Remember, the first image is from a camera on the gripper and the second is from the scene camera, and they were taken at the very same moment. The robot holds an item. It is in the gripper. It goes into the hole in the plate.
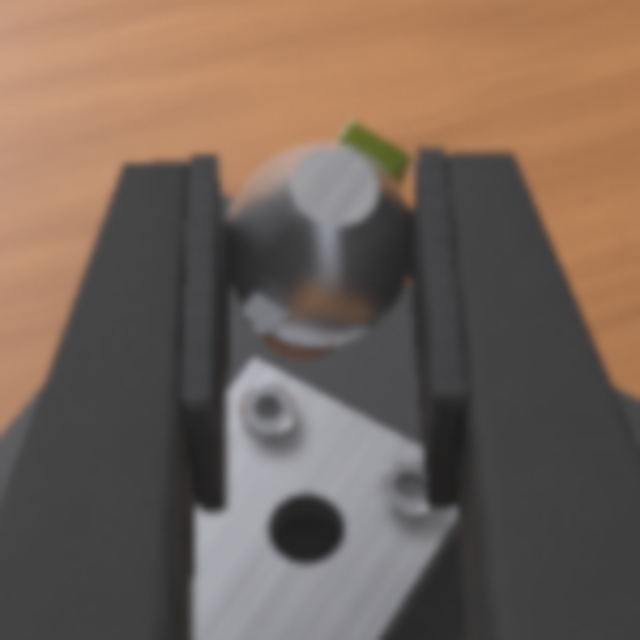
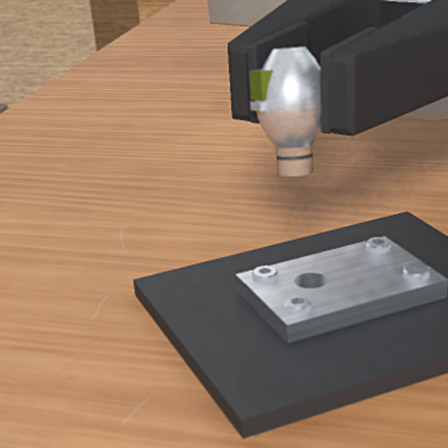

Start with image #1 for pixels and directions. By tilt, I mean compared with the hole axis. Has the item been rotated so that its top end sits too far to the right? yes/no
yes
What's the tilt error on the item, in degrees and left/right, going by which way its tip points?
7° left
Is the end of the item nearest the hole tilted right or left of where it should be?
left
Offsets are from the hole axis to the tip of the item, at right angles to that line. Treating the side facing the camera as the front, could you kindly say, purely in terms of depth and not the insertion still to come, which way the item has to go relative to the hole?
Toward the front
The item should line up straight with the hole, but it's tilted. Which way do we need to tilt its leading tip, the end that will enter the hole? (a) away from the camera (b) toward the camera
b
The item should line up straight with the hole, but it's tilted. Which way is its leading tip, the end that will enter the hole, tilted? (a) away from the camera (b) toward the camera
a
